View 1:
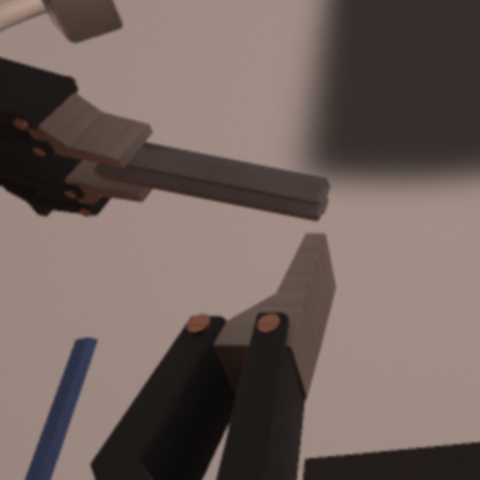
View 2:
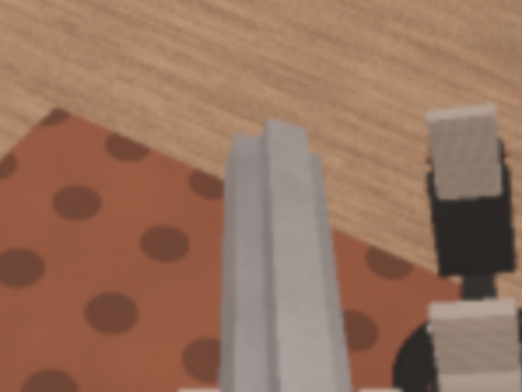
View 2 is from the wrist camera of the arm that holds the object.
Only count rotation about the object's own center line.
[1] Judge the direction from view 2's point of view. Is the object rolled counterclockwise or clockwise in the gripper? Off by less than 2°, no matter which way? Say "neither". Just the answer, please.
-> Clockwise
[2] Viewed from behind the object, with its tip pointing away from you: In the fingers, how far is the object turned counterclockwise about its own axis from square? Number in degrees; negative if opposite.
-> -17
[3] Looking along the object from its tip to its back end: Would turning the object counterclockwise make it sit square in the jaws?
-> No
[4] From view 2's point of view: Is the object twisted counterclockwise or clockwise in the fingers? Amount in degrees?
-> Clockwise, 17°
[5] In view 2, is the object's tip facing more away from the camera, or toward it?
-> Away
